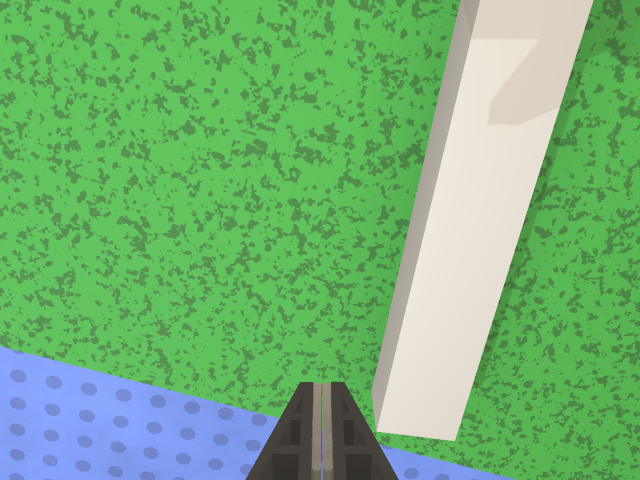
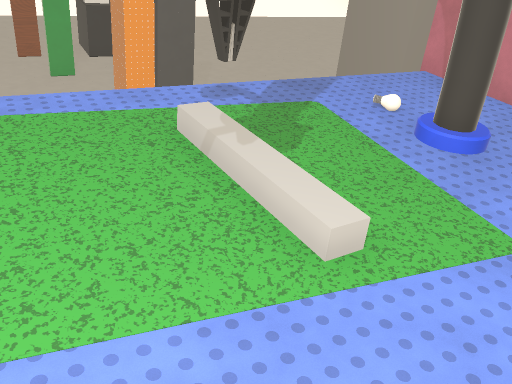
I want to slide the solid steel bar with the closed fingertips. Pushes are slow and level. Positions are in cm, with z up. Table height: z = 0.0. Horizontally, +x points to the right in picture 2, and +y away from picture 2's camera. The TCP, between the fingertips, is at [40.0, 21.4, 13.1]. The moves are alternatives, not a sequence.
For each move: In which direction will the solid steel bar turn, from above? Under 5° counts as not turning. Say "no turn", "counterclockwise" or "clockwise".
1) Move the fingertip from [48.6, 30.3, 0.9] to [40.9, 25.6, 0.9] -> clockwise
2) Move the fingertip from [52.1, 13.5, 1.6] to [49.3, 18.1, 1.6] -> no turn
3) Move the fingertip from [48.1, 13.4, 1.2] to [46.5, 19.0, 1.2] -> no turn
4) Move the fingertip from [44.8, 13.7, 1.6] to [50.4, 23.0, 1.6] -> counterclockwise
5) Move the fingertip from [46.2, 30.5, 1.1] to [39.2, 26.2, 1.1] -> counterclockwise
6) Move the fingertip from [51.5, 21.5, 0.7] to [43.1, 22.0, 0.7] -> clockwise
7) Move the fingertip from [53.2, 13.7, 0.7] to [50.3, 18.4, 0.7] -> no turn
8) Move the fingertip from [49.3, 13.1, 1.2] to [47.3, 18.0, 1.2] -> no turn
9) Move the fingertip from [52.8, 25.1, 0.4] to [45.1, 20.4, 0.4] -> clockwise
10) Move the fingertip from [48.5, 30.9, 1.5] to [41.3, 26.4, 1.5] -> clockwise
